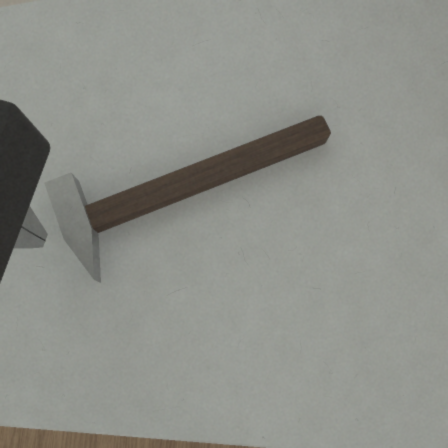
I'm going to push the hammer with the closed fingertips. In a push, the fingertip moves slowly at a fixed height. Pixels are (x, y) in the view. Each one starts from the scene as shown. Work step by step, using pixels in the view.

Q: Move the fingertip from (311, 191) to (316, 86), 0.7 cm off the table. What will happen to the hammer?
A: Center of mass: (94, 214)
Looking along the push, its line passes 20.1 cm right of the center of mass.
Pushing on the right turns it counterclockwise.
Answer: It slides, and turns counterclockwise by about 10° (seen from above).

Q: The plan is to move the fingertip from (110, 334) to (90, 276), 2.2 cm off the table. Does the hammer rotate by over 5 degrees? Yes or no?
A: Center of mass: (94, 214)
Looking along the push, its line passes 2.1 cm left of the center of mass.
The fingertip meets that side 34° from head-on, so it slides along it, and the force ends up near the center of mass.
Answer: No

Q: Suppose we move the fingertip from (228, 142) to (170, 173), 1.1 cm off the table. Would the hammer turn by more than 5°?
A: Center of mass: (94, 214)
The line of the push goes through the center of mass.
That leaves almost no lever to turn it.
Answer: No.

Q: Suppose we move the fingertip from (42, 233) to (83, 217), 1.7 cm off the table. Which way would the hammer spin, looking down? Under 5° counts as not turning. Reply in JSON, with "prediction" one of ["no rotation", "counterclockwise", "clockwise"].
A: Center of mass: (94, 214)
Looking along the push, its line passes 0.1 cm right of the center of mass.
That leaves almost no lever to turn it.
Answer: {"prediction": "no rotation"}

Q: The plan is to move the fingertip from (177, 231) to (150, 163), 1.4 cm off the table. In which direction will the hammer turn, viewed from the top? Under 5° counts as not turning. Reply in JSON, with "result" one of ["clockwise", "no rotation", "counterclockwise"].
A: Center of mass: (94, 214)
Looking along the push, its line passes 6.5 cm right of the center of mass.
Pushing on the right turns it counterclockwise.
Answer: {"result": "counterclockwise"}

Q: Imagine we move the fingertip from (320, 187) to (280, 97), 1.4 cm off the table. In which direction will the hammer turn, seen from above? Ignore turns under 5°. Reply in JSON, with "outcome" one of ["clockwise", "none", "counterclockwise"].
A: Center of mass: (94, 214)
Looking along the push, its line passes 20.6 cm right of the center of mass.
Pushing on the right turns it counterclockwise.
Answer: {"outcome": "counterclockwise"}

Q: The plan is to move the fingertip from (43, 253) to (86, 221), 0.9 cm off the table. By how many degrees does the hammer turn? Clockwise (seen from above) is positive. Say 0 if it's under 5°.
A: Center of mass: (94, 214)
The line of the push goes through the center of mass.
That leaves almost no lever to turn it.
Answer: 0
